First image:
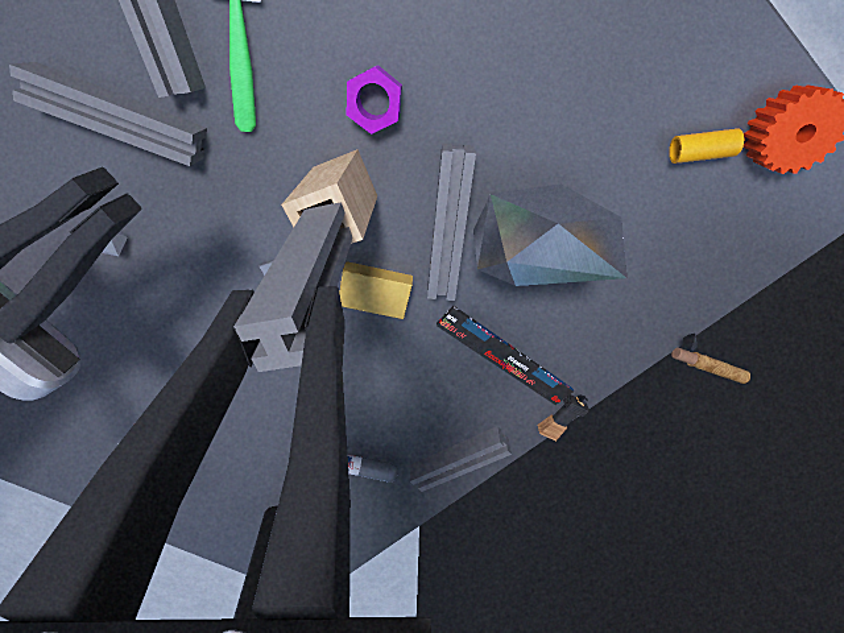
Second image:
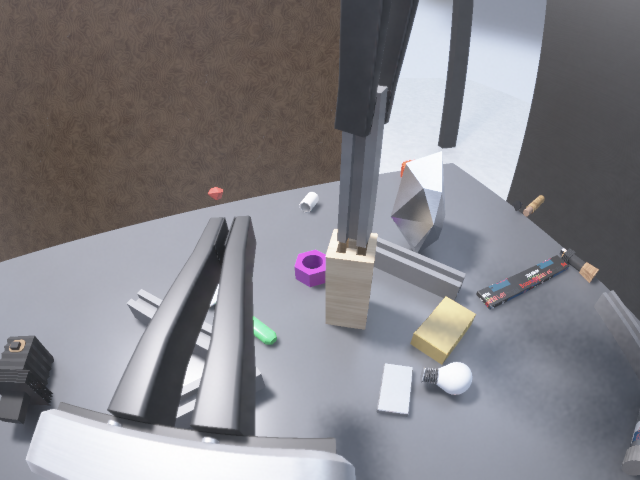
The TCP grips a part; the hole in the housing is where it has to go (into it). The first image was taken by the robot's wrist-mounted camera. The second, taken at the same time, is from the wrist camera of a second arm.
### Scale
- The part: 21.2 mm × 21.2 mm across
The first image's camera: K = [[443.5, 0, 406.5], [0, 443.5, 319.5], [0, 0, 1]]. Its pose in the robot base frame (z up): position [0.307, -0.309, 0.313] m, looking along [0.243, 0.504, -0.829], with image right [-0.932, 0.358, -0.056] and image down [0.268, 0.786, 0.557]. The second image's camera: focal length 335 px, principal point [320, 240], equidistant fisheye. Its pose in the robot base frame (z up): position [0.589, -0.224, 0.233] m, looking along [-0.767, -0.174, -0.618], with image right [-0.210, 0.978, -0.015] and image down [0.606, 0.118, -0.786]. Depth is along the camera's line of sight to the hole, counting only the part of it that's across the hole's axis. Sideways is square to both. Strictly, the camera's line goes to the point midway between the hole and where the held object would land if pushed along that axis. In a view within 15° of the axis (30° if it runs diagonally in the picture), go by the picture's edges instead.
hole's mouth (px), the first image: [322, 222]
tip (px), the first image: [329, 223]
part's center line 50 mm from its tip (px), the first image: [309, 266]
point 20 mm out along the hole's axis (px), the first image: [314, 236]
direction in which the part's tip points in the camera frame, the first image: [0.03, -0.57, 0.82]
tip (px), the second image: [354, 236]
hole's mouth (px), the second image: [352, 244]
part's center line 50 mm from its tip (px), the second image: [360, 175]
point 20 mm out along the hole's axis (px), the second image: [354, 222]
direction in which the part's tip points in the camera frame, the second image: [-0.01, 0.79, 0.61]
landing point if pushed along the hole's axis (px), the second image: [354, 241]
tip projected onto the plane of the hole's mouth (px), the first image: [330, 220]
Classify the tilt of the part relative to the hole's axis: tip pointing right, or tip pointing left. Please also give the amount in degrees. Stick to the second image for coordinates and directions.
left, 2°
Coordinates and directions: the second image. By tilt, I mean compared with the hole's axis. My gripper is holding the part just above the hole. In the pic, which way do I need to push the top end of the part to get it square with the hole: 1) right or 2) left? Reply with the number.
2
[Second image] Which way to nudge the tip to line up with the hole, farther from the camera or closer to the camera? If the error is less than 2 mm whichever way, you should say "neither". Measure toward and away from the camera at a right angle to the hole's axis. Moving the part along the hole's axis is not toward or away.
closer
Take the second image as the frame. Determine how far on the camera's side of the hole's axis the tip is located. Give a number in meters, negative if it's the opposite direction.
-0.0046
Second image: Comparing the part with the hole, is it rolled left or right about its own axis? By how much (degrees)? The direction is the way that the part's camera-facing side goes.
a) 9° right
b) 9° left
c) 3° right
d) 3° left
b
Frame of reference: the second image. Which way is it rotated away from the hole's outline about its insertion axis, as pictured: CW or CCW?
CW
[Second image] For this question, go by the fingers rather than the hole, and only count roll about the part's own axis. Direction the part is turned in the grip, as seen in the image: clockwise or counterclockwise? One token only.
counterclockwise
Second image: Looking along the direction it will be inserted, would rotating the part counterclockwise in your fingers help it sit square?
No
